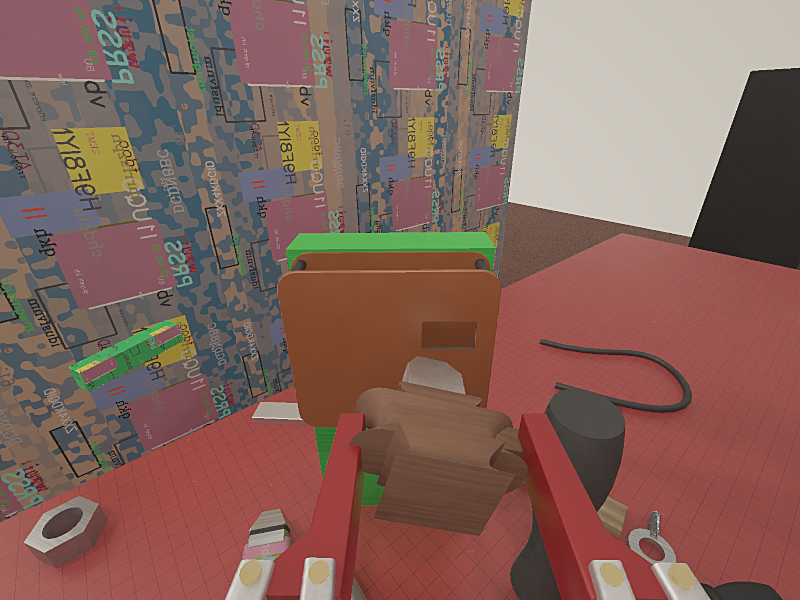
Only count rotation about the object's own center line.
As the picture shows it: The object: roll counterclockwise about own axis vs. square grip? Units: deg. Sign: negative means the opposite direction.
-15

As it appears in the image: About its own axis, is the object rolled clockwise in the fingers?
yes
